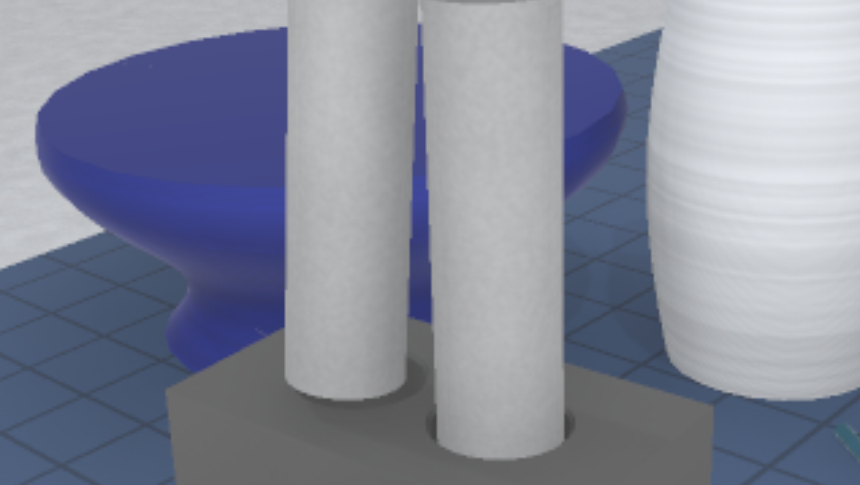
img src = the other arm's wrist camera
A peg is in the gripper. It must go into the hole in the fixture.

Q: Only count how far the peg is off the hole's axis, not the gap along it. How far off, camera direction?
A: 4 mm too close to the camera.
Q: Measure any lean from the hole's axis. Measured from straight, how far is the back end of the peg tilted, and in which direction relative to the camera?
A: 4°, away from the camera
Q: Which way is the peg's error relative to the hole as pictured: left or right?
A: Left
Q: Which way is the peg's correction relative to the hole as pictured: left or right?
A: Right
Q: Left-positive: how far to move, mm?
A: -2 mm
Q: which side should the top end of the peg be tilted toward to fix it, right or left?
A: left
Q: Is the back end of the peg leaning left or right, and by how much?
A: Right, 4°
